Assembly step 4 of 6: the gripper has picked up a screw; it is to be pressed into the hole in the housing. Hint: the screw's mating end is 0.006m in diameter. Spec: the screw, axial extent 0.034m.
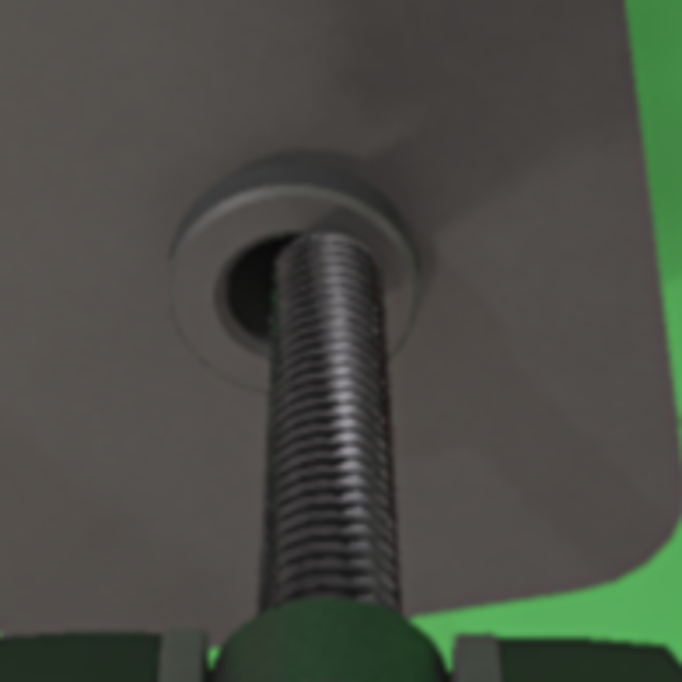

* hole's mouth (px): (293, 299)
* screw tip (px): (329, 275)
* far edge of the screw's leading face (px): (327, 320)
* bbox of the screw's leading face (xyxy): [274, 229, 383, 319]
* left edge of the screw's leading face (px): (274, 274)
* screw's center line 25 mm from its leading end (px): (329, 611)
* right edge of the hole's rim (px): (362, 301)
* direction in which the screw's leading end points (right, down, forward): [0.00, -0.55, 0.83]
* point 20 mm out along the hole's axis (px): (282, 553)
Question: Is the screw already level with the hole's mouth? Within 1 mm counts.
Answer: yes
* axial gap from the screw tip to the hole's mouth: 0 mm
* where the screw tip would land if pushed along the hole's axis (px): (329, 273)
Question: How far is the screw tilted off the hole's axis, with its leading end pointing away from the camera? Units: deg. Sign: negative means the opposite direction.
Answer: 0
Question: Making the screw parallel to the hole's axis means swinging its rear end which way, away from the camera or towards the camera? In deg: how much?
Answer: 0°
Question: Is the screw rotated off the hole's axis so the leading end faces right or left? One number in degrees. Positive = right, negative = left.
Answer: 0
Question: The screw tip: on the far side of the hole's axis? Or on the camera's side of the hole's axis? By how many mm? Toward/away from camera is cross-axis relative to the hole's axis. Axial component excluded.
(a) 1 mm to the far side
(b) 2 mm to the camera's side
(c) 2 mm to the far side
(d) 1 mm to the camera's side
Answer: b
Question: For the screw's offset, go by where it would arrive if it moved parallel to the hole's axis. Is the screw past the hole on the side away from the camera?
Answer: No
